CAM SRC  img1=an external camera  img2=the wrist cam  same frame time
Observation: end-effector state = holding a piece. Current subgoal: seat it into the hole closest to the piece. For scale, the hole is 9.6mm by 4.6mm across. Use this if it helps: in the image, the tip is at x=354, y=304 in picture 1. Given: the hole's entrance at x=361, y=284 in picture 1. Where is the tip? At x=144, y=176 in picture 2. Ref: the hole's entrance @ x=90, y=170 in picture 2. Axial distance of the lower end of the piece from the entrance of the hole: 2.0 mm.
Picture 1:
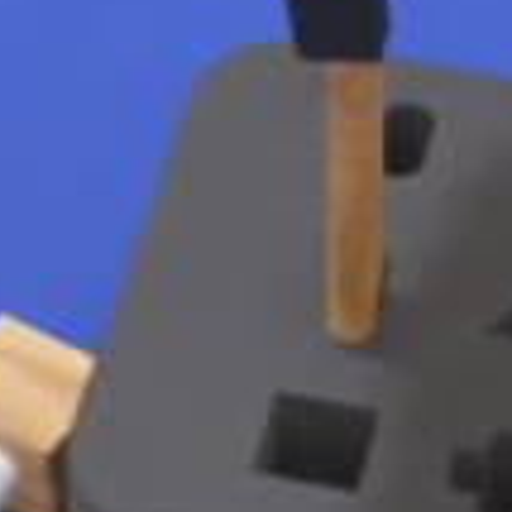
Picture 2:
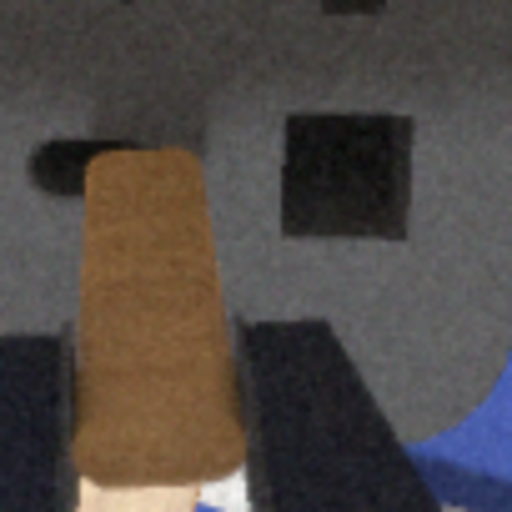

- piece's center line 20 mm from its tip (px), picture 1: x=355, y=172
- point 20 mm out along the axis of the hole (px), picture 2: x=69, y=237
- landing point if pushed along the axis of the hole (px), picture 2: x=145, y=170
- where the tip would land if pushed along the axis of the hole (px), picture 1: x=353, y=317

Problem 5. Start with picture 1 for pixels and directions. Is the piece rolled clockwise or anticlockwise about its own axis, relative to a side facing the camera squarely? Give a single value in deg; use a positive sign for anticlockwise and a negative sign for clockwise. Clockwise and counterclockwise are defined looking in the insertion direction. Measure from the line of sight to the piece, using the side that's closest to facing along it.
-8

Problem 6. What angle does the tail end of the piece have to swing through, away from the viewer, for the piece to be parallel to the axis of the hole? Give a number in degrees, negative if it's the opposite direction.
3

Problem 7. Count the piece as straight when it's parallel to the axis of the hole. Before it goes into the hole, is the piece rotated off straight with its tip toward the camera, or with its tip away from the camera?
It's rotated with its tip away from the camera.

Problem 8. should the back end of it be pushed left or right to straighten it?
right

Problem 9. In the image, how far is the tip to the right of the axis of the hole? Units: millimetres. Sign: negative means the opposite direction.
-1

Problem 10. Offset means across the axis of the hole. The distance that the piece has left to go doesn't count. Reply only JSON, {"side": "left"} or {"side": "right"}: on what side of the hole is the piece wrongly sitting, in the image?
{"side": "left"}

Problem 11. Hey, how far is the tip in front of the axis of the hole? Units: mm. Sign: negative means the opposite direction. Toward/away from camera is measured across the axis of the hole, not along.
4

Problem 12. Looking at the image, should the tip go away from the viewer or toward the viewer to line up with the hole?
away

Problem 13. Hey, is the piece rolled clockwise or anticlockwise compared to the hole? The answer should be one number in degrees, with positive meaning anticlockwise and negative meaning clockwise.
4

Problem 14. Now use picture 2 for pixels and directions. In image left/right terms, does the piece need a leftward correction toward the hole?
Yes

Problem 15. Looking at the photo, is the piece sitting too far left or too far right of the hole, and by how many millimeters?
Too far right, 4 mm

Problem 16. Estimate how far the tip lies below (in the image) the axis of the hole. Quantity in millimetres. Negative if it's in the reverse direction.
0
